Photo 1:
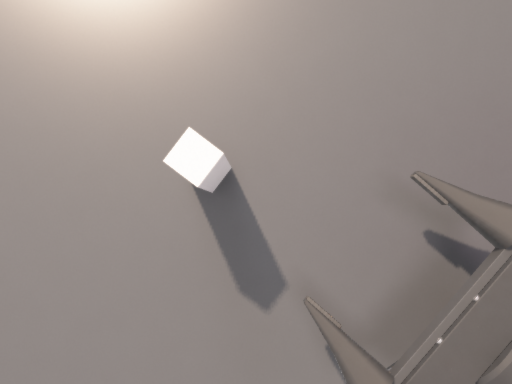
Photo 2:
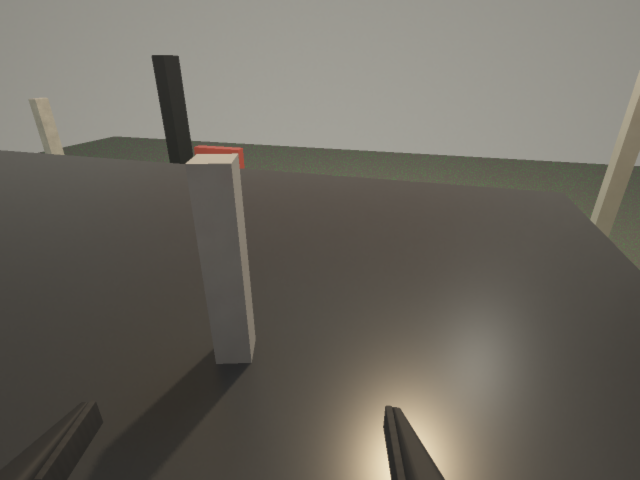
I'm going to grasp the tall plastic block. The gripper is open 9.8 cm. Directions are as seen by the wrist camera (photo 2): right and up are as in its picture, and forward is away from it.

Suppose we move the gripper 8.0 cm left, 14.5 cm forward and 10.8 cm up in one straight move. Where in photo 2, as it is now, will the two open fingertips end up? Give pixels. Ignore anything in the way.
[108, 174] and [240, 175]

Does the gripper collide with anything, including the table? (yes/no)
yes

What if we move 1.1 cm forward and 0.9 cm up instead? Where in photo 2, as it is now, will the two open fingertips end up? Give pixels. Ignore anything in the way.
[118, 373] and [378, 377]

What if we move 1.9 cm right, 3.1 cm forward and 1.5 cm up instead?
[186, 343] and [414, 346]

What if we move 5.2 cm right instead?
[249, 410] and [535, 415]

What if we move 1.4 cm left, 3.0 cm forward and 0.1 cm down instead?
[109, 381] and [338, 384]

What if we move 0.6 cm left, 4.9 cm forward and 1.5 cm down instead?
[147, 394] and [352, 398]

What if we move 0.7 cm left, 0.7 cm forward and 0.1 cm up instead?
[92, 398] and [360, 403]

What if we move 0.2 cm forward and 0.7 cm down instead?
[104, 426] and [382, 432]
